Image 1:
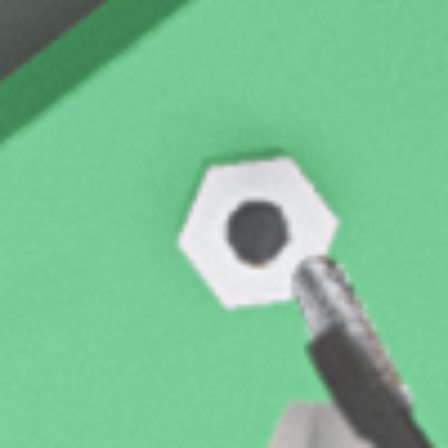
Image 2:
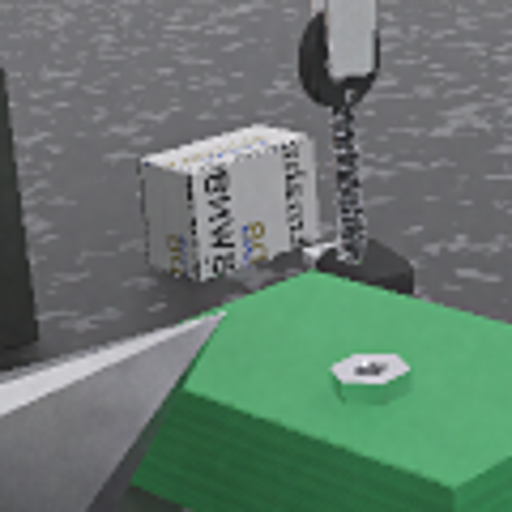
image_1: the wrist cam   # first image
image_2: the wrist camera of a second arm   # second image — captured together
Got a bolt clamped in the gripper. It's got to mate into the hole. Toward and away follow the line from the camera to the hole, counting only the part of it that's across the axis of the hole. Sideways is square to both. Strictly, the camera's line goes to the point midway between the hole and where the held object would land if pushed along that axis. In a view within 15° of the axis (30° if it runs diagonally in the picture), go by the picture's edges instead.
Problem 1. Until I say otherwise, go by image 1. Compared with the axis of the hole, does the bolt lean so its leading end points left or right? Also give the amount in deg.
0°
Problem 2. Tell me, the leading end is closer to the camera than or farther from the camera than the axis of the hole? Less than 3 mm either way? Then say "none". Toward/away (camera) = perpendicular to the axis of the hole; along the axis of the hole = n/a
none
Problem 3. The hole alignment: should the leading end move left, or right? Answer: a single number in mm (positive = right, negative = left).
-2
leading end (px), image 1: (317, 281)
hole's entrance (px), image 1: (258, 232)
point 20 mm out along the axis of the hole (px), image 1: (295, 315)
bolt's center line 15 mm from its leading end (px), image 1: (353, 353)
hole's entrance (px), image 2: (370, 368)
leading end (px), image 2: (352, 259)
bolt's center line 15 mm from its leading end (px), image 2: (346, 159)
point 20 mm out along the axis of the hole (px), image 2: (362, 240)
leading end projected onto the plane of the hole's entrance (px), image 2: (359, 364)
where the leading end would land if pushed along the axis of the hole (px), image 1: (285, 215)
